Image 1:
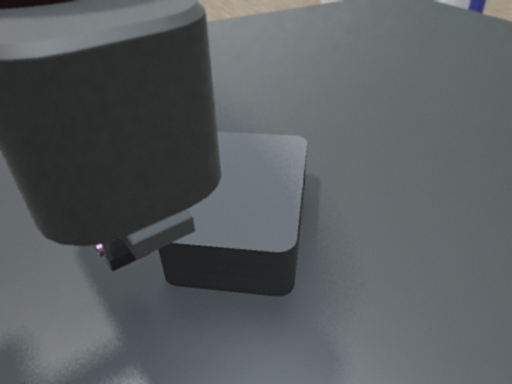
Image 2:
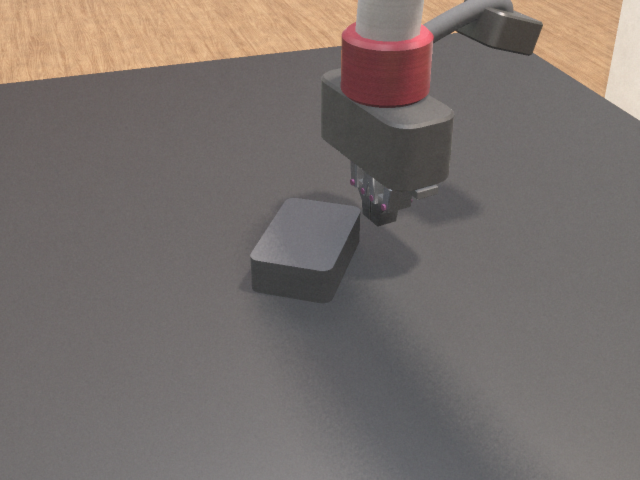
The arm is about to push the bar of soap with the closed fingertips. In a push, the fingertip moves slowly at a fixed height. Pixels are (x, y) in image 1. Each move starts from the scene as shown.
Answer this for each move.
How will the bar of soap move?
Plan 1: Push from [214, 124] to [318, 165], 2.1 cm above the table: It slides, and turns clockwise by about 30° (seen from above).
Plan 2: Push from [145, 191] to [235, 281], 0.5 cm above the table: It slides, and turns counterclockwise by about 40° (seen from above).
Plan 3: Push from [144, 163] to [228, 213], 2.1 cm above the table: It slides, and turns counterclockwise by about 35° (seen from above).
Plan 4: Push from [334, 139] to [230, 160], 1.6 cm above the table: It slides, and turns counterclockwise by about 30° (seen from above).
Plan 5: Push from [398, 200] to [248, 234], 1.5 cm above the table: It slides, and turns clockwise by about 35° (seen from above).
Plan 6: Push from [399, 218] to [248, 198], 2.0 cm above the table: It slides, and turns clockwise by about 10° (seen from above).
